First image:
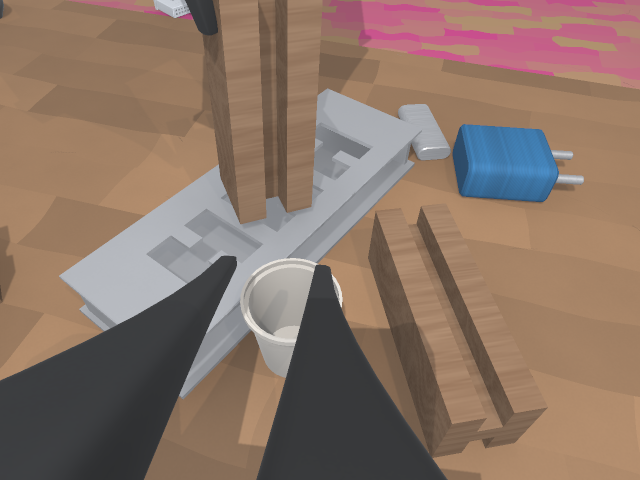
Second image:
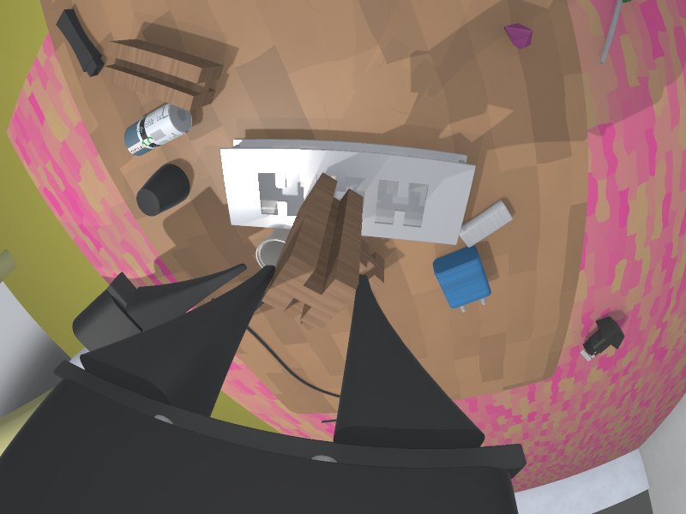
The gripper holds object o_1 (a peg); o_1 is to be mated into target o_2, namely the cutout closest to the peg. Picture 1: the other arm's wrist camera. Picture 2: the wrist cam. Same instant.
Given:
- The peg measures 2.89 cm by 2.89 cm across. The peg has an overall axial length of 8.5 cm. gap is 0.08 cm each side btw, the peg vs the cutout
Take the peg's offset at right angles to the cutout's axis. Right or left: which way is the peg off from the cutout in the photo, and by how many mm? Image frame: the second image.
Left, 5 mm
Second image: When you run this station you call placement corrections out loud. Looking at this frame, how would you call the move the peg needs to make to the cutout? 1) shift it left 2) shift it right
2
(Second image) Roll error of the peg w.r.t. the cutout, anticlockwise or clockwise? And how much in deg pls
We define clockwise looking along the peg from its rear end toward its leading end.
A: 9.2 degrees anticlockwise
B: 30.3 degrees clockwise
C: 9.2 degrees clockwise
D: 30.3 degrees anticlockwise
B
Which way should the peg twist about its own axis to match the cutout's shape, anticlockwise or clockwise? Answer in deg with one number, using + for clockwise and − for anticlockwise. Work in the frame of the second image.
-30.3
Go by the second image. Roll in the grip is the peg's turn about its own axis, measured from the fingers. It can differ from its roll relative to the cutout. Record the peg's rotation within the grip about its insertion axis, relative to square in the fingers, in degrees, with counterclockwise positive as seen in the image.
-30.3°
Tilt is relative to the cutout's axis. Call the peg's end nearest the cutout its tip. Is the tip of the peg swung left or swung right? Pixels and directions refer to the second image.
It's swung left.
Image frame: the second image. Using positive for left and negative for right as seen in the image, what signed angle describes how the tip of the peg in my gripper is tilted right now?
2.0°
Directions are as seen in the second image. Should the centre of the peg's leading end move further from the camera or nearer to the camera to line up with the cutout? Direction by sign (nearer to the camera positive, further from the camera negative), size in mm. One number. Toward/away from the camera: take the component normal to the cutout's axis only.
+2
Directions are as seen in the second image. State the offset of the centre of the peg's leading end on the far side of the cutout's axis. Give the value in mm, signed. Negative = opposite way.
+2
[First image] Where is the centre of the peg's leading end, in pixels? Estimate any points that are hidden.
(264, 192)
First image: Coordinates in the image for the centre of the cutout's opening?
(272, 194)
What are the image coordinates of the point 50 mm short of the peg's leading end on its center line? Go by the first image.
(260, 76)
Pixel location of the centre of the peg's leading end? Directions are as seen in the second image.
(330, 202)
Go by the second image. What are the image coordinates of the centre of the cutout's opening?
(340, 198)
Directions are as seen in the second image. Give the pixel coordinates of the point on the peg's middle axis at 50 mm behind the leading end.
(319, 247)
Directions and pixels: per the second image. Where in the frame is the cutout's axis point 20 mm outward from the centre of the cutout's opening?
(335, 213)
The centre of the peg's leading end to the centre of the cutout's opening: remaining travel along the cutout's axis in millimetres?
5 mm
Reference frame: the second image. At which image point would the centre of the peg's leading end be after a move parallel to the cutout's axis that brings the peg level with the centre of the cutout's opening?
(332, 198)
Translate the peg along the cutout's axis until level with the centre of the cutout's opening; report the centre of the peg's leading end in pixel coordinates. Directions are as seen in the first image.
(265, 201)
